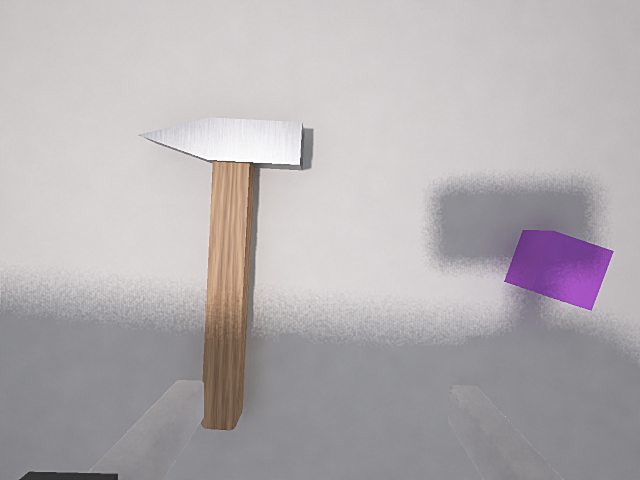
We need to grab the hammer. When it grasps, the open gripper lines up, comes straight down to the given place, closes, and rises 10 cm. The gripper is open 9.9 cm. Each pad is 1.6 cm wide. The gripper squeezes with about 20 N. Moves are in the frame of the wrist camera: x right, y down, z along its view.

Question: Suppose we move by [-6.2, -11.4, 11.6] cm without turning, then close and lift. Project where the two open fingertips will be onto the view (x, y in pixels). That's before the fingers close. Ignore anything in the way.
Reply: [162, 169] and [304, 170]

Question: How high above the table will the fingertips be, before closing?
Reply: 1.0 cm

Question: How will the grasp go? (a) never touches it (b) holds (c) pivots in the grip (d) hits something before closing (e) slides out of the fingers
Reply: b
